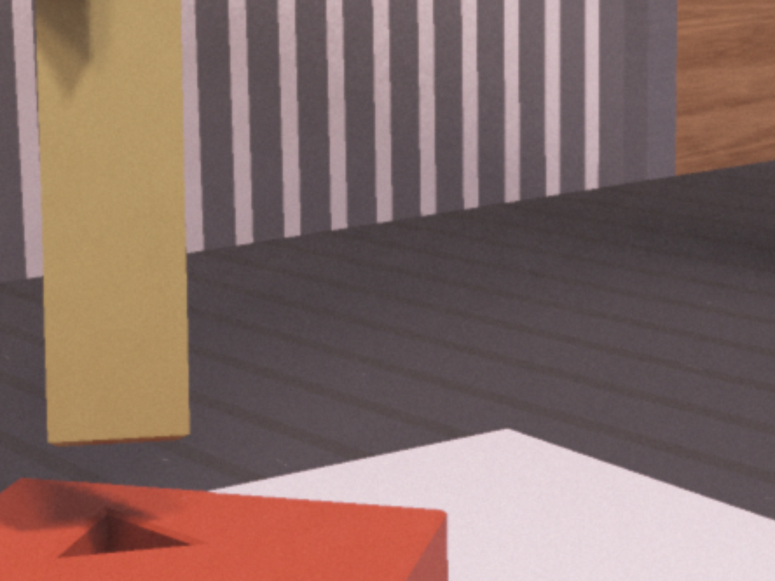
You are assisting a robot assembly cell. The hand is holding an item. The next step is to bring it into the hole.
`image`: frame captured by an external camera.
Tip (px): (112, 436)
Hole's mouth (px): (119, 535)
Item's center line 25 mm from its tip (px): (109, 310)
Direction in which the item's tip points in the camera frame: [0.02, 0.99, 0.12]
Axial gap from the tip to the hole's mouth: 18 mm
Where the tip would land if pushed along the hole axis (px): (116, 522)
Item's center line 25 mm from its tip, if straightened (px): (107, 312)

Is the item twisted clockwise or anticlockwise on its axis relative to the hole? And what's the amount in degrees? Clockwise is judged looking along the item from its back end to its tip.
0.0°

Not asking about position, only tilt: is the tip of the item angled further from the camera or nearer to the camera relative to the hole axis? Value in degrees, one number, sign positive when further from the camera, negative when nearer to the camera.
-3.8

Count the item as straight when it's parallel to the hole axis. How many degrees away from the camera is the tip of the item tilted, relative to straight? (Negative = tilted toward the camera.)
-3.8°

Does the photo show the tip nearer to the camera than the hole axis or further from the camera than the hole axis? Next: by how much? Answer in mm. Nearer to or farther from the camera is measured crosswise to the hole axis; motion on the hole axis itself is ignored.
Further, 8 mm

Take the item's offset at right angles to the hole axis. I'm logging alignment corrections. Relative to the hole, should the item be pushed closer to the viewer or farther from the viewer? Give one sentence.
It should be pushed closer to the viewer.

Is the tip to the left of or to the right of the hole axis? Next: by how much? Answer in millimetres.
0 mm
